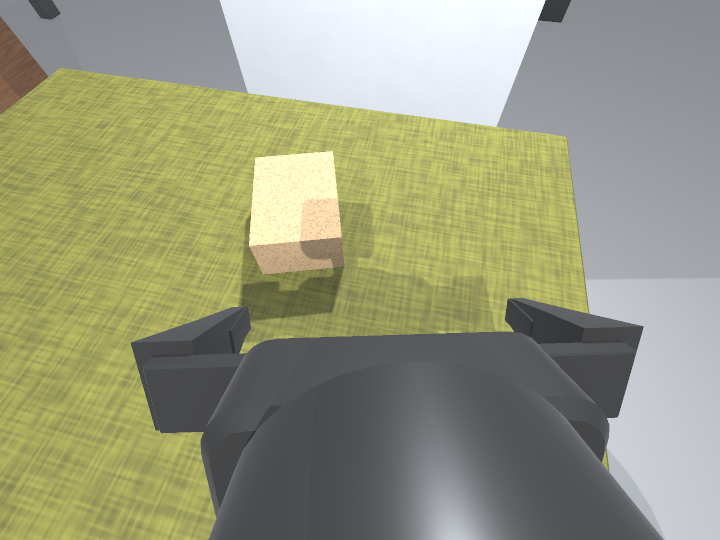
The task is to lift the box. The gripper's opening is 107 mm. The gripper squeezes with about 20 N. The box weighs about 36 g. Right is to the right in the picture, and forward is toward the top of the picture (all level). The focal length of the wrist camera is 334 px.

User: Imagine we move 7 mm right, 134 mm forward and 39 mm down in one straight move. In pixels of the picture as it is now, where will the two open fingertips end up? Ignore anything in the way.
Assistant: (305, 165) and (453, 161)

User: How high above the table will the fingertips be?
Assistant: 28 mm

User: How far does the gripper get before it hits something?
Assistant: About 107 mm

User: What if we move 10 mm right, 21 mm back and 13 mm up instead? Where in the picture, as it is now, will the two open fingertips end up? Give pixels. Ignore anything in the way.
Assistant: (256, 359) and (560, 349)

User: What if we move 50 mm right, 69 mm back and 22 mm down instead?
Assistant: (371, 516) and (662, 506)

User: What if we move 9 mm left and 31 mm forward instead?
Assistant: (240, 255) and (470, 248)

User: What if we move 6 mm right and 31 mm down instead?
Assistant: (280, 342) and (495, 335)
